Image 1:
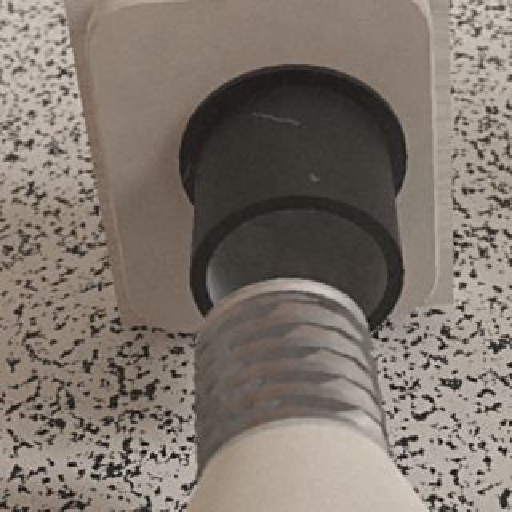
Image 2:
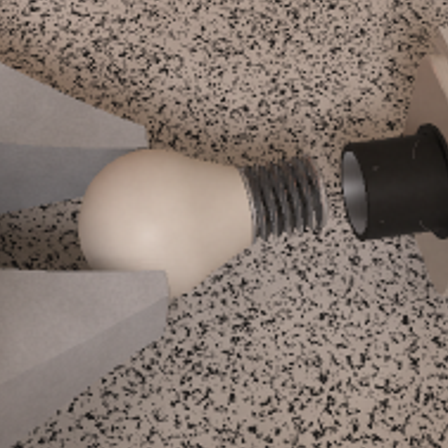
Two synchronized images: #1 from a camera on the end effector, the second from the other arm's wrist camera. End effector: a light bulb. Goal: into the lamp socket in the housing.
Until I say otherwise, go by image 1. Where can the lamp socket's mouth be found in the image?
(297, 279)
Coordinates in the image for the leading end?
(281, 339)
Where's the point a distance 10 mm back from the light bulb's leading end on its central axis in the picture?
(290, 425)
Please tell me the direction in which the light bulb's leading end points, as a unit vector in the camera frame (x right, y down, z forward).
[-0.10, -0.51, 0.86]
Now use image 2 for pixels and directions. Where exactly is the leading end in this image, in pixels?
(316, 190)
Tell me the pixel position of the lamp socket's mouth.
(354, 192)
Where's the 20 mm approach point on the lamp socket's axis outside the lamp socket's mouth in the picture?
(265, 204)
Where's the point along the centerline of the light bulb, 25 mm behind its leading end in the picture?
(205, 213)
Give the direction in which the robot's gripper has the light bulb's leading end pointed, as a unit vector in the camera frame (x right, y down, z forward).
[0.97, -0.16, 0.20]
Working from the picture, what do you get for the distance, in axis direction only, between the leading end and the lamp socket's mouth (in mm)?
8
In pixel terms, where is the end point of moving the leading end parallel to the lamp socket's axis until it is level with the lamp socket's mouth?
(352, 185)
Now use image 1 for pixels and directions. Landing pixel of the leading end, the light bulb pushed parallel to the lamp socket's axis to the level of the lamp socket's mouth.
(280, 278)
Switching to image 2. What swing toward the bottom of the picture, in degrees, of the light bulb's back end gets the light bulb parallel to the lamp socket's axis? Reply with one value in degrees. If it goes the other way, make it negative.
-4
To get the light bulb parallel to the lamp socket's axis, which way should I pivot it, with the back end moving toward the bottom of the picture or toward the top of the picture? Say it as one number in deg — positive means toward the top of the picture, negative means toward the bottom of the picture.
4
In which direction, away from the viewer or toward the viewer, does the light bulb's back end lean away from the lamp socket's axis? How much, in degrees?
1° toward
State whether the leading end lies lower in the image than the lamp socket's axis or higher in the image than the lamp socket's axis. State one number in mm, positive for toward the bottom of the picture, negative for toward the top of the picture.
-1
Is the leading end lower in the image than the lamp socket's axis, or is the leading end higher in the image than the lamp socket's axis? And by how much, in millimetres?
1 mm higher
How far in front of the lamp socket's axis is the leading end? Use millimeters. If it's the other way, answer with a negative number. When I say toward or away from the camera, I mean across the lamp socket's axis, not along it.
-1
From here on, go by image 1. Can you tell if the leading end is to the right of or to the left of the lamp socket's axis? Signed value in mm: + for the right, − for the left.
-2
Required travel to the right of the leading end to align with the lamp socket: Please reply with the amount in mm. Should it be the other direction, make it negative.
2
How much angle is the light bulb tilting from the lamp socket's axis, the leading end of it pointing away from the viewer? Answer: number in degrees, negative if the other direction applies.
-1
